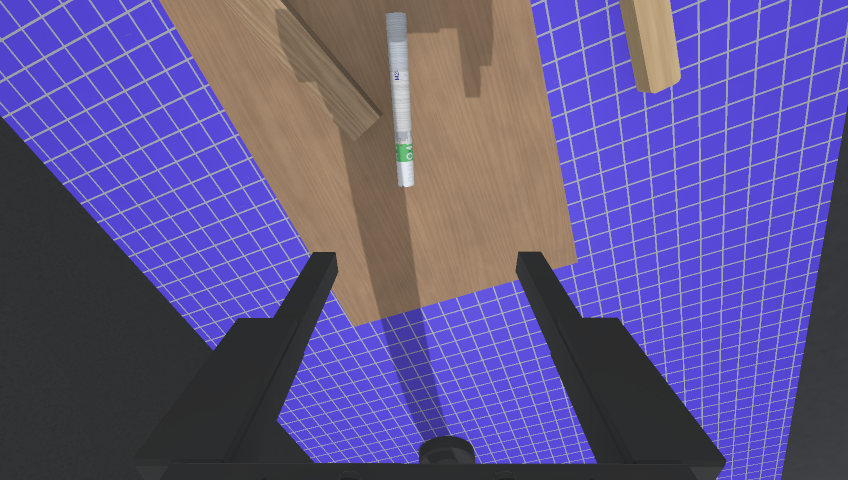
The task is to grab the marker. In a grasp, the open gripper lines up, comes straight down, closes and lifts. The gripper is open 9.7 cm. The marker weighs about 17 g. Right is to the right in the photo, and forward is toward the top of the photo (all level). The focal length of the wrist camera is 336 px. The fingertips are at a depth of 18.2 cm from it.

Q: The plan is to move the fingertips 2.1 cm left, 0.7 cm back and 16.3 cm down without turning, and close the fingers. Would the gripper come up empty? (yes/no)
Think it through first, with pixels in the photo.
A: Open fingertips: (356, 182) and (454, 181)
Their height above the table: 0.6 cm
Way in: clear.
The fingers overlap it by 1.0 cm from their tips.
Width at the pads: 1.5 cm
Once gripped, the pads press on it head-on.
Weight: about 17 g
Center of mass: (401, 107), 6.8 cm horizontally from the middle of where it's gripped
The pads can hold that.
Answer: no
